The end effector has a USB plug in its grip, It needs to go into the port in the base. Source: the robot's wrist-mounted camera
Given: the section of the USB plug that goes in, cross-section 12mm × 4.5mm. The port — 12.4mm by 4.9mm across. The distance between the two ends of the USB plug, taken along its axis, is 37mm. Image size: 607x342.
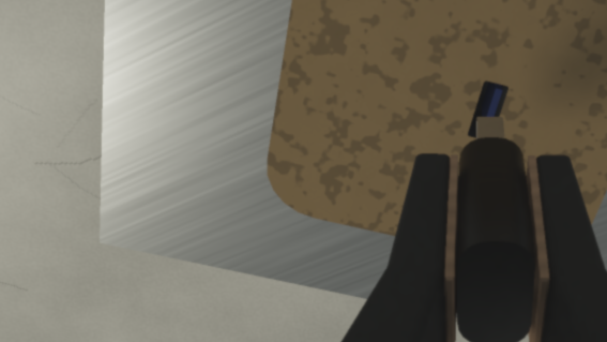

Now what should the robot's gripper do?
Roll the USB plug 15° clockwise, as seen from its back end. Then slide it straight in.
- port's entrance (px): [487, 111]
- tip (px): [489, 146]
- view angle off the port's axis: 28°
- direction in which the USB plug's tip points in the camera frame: [0.01, -0.45, 0.89]
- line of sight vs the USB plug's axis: 31°
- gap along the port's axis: 13.1 mm
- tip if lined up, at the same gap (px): [489, 146]
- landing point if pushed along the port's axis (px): [487, 111]
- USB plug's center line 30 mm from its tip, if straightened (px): [493, 261]
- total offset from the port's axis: 0.0 mm
